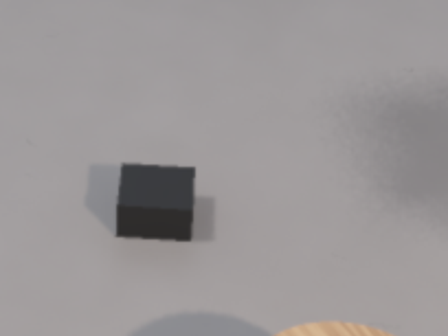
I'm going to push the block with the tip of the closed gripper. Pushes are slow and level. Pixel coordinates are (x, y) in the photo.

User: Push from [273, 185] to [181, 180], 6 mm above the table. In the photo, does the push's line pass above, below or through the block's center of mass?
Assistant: Above it

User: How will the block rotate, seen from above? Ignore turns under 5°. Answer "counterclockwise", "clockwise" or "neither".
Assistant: counterclockwise
